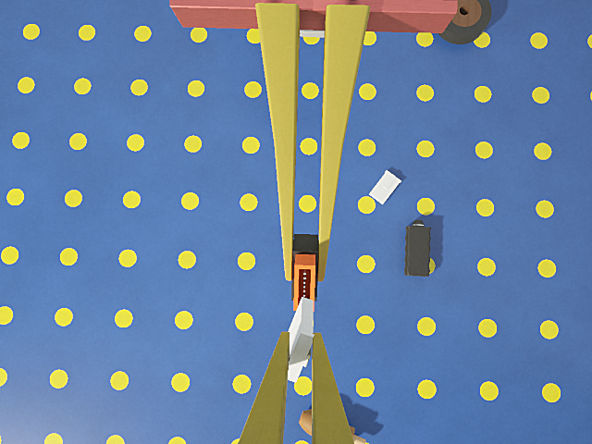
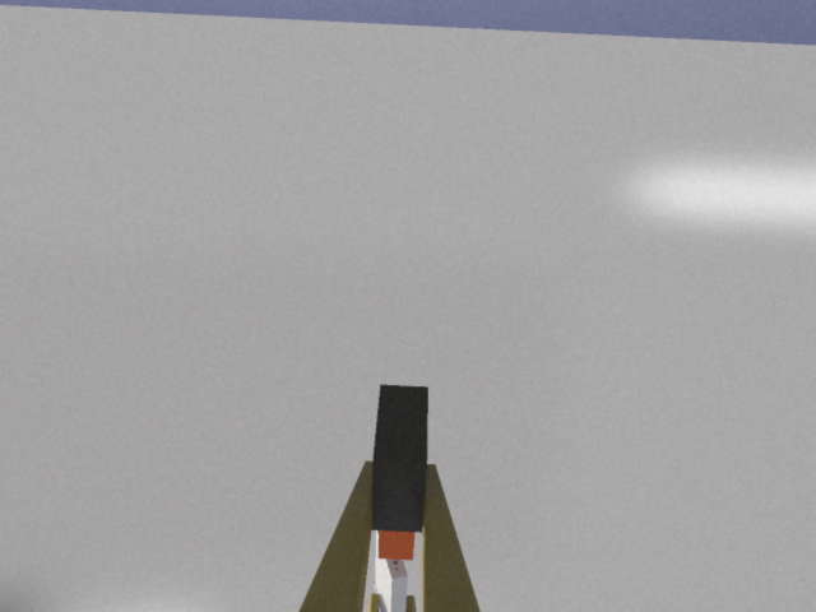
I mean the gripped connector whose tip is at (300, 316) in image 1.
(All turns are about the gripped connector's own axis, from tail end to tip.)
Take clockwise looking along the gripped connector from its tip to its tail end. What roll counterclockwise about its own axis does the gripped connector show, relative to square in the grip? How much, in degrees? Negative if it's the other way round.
18
